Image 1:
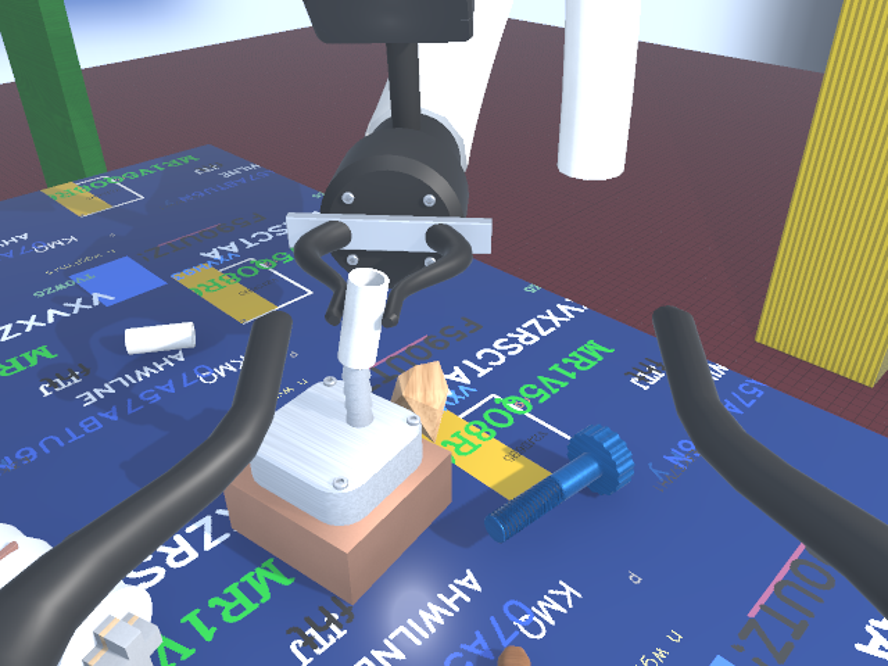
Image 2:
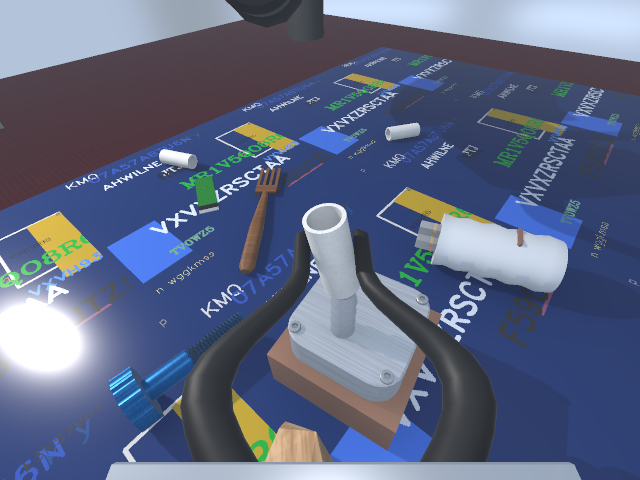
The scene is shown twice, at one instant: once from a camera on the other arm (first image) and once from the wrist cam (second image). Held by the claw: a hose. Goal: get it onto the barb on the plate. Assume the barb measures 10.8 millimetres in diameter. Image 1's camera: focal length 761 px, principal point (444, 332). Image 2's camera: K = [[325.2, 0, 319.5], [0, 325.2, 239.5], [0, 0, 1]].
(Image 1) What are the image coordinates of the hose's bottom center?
(356, 358)

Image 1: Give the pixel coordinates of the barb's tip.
(355, 361)

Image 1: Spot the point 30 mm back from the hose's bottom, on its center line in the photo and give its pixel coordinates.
(367, 288)

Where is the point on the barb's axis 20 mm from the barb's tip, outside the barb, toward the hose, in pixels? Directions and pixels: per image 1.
(351, 315)

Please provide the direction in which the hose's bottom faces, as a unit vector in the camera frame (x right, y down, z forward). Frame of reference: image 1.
[-0.18, 0.82, 0.54]

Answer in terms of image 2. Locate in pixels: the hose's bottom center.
(342, 284)

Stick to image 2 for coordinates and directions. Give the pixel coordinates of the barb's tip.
(344, 290)

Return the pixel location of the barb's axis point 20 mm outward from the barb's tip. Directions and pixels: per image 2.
(346, 255)

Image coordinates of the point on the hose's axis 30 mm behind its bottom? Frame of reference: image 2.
(326, 227)

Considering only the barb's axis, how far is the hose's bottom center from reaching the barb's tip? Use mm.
2.5 mm

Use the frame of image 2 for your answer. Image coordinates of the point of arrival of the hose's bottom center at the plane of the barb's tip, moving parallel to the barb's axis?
(341, 288)

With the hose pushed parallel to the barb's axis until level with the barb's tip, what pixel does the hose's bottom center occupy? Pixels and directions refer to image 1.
(357, 364)

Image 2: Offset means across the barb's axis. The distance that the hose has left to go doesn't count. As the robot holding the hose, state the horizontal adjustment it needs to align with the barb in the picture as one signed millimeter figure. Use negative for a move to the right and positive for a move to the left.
-1.0 mm

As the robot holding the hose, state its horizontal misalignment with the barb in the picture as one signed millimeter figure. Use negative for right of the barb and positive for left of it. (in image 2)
+1.0 mm

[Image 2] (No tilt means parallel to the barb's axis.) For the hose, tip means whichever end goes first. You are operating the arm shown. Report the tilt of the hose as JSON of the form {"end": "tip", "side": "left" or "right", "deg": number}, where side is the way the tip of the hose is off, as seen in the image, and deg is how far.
{"end": "tip", "side": "right", "deg": 11}

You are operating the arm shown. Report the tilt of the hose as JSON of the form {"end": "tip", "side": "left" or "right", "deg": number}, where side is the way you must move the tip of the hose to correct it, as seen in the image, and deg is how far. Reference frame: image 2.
{"end": "tip", "side": "left", "deg": 11}

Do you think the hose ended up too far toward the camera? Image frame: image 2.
No

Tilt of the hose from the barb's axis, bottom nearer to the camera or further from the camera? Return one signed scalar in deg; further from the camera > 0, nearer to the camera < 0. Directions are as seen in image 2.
1

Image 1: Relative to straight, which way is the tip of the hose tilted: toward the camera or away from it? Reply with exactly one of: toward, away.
away

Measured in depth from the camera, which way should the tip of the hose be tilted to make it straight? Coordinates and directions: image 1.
Toward the camera
